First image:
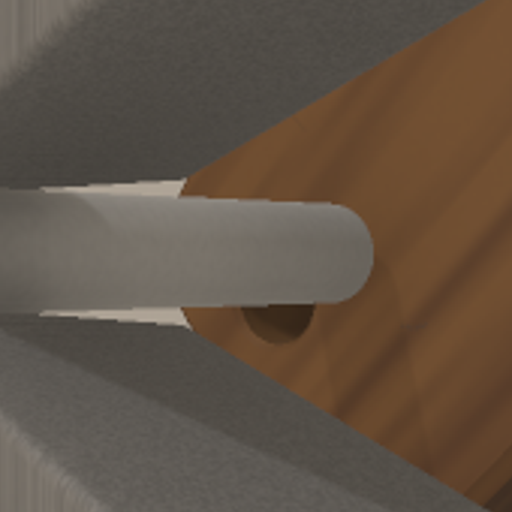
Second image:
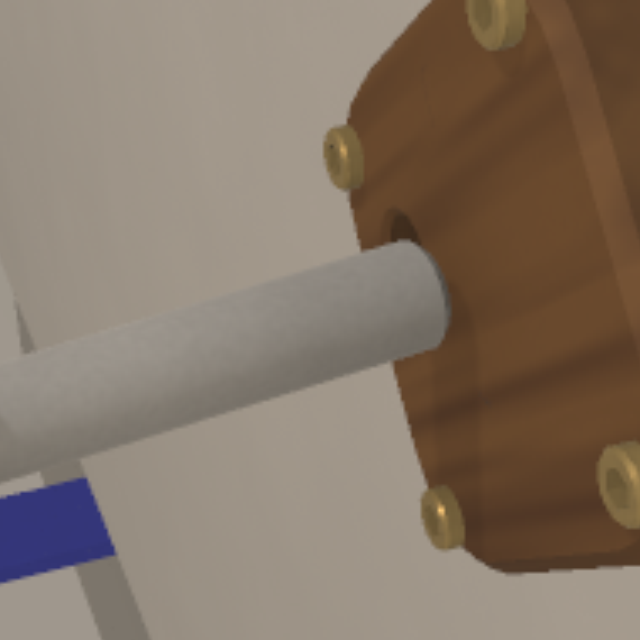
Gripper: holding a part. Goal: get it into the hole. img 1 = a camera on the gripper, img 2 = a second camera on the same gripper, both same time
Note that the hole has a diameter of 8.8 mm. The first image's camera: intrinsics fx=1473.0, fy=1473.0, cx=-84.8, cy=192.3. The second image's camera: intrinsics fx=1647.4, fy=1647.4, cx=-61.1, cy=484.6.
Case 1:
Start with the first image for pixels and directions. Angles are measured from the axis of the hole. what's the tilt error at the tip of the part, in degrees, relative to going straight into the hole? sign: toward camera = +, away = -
-5°
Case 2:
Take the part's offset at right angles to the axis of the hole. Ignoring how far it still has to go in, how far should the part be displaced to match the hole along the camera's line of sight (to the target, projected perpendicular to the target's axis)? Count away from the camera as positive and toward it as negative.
+8.7 mm
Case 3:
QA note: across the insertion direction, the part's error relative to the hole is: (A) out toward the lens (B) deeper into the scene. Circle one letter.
A
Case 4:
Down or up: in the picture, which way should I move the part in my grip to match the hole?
down
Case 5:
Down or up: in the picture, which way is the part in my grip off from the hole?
up
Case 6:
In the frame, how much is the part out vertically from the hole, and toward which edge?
3.8 mm, toward the top edge
